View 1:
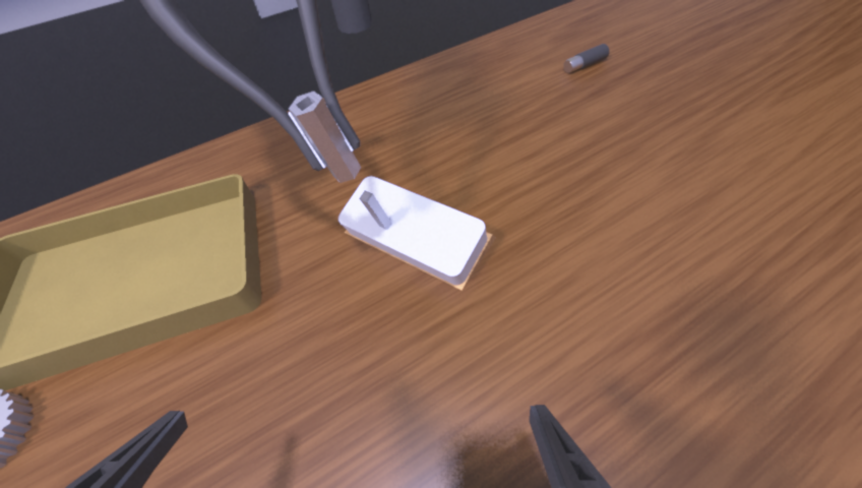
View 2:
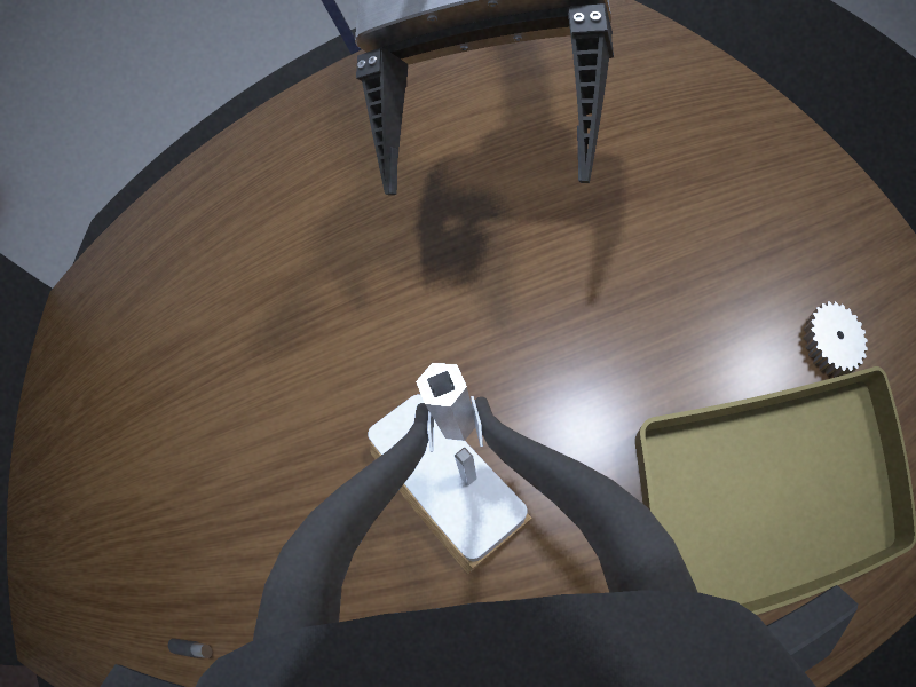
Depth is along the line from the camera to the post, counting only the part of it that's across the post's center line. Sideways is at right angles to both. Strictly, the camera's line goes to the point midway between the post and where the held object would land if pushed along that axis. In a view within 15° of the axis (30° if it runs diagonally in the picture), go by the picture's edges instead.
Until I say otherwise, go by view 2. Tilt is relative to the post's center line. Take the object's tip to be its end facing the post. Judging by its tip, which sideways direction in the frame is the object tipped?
Right
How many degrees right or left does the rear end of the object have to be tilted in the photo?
3° right.
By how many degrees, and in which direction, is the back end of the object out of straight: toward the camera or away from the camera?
7°, toward the camera
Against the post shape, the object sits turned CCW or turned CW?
CW
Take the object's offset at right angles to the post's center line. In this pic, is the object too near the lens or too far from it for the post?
Too far
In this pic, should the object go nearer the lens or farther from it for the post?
Nearer
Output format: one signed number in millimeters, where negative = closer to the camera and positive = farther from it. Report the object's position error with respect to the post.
3.2
